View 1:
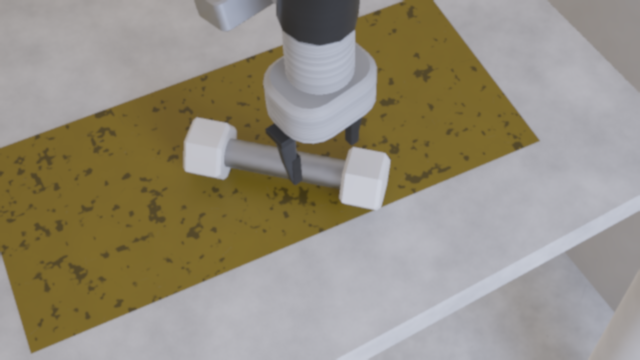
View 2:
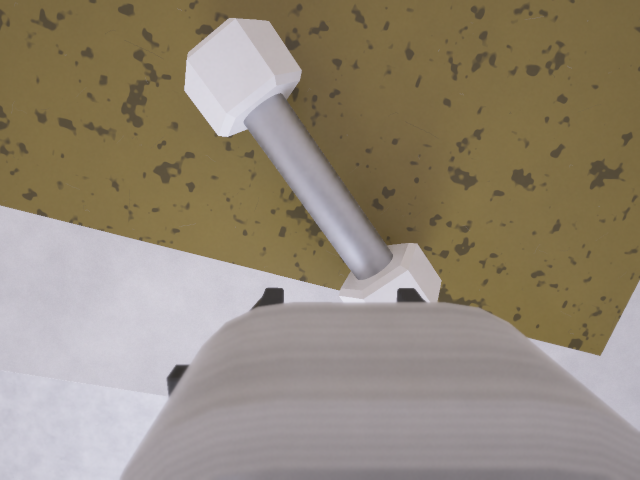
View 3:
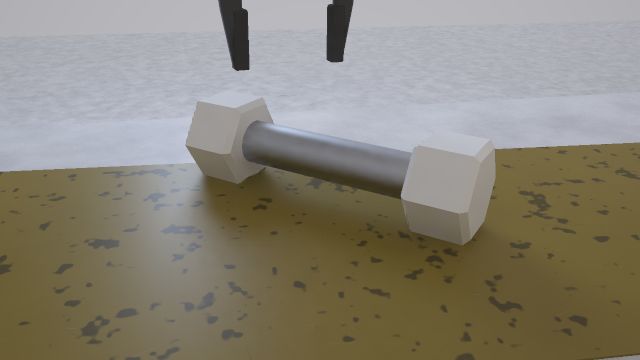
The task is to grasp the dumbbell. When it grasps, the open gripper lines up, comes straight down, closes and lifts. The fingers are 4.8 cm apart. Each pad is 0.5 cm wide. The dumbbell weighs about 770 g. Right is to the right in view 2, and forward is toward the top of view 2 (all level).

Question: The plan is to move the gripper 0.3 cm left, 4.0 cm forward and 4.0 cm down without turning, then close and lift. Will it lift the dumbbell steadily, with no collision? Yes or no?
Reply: No

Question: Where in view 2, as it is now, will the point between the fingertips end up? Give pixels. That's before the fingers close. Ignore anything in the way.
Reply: (330, 193)

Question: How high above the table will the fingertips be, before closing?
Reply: 2.5 cm
